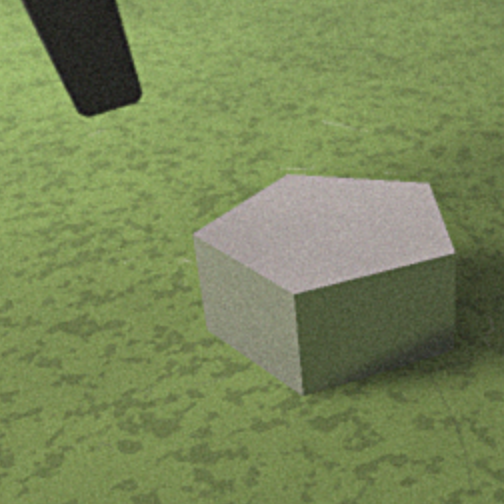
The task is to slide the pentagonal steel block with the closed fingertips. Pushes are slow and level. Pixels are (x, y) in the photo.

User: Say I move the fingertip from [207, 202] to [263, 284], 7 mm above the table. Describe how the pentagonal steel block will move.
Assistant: It slides, and turns counterclockwise by about 10° (seen from above).
